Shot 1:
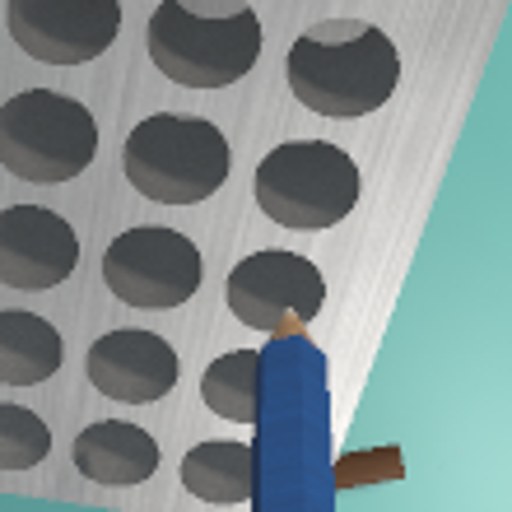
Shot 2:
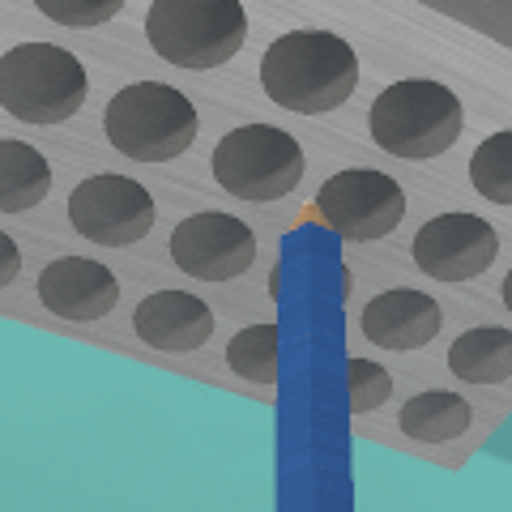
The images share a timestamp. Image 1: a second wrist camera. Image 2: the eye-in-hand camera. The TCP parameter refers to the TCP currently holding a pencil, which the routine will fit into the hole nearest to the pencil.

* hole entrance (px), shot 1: (307, 185)
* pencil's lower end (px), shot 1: (289, 309)
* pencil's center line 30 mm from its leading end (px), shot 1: (291, 444)
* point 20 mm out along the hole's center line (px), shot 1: (310, 242)
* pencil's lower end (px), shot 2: (310, 199)
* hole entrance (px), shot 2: (309, 72)
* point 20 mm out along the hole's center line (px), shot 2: (310, 123)
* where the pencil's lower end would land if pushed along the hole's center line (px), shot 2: (309, 88)
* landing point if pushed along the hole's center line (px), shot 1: (287, 189)

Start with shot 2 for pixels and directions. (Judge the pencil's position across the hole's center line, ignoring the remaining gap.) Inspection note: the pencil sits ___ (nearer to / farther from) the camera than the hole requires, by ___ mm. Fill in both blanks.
Farther from, 3 mm

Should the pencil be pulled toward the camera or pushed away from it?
pulled
